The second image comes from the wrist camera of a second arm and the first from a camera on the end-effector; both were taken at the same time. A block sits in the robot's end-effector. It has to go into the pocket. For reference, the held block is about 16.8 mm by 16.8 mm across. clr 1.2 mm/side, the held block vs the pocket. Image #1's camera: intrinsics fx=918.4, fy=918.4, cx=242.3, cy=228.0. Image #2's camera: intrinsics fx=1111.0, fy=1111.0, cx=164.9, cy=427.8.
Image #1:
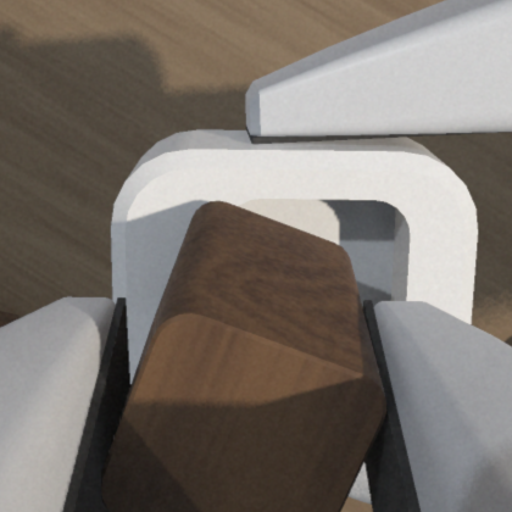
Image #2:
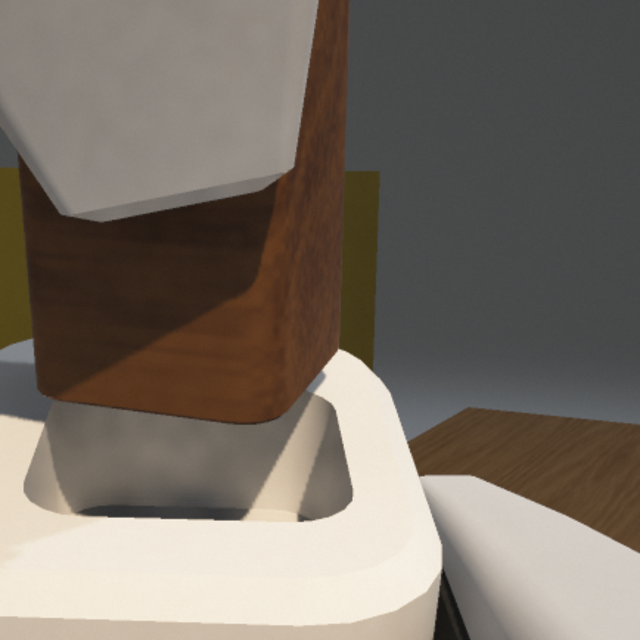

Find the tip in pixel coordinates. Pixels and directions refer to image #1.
(250, 296)
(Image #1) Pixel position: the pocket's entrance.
(315, 289)
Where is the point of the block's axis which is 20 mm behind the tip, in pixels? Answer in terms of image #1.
(244, 382)
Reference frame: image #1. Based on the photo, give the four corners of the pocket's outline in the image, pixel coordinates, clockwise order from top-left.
(223, 198), (412, 200), (402, 375), (222, 373)
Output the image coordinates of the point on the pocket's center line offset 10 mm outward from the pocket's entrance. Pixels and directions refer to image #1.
(322, 321)
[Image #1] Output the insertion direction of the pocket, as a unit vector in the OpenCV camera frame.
[0.01, -0.24, 0.97]
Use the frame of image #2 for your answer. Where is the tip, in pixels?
(193, 368)
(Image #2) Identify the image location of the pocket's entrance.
(190, 444)
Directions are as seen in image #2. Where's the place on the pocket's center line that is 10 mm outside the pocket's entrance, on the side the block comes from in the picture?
(192, 290)
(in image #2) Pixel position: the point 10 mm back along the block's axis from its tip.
(189, 221)
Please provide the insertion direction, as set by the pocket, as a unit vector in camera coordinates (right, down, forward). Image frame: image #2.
[0.00, 0.91, 0.42]
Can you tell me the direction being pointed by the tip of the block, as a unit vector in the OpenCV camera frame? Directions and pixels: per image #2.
[0.03, 0.92, 0.39]
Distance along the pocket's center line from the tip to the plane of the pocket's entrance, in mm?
2.4 mm
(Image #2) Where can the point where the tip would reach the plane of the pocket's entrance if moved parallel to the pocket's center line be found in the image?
(192, 401)
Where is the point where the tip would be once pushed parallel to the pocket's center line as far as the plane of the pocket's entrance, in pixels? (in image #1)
(250, 288)
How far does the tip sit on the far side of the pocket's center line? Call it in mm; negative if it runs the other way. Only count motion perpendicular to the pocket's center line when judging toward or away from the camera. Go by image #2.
6.7
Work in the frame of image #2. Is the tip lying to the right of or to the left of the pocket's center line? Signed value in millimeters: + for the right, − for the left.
0.1
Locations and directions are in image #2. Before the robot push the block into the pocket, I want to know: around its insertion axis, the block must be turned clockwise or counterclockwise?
Counterclockwise
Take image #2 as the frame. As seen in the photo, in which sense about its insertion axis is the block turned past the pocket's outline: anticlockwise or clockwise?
clockwise
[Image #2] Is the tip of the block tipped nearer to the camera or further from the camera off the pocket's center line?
Nearer
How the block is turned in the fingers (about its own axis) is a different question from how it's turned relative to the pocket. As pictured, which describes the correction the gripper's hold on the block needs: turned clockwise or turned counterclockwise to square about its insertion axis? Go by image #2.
It needs to be turned counterclockwise.
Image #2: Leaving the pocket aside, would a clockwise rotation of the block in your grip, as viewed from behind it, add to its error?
Yes
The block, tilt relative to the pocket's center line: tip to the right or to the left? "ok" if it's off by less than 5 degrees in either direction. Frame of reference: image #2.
ok
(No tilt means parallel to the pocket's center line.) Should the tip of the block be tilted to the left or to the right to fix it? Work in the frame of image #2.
The tip should be tilted to the left.
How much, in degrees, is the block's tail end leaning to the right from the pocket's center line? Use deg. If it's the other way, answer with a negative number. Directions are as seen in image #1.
-2
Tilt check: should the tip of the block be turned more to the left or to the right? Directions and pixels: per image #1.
left
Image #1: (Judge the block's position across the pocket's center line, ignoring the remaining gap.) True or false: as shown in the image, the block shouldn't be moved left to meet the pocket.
True
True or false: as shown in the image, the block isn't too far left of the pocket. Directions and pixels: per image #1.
False
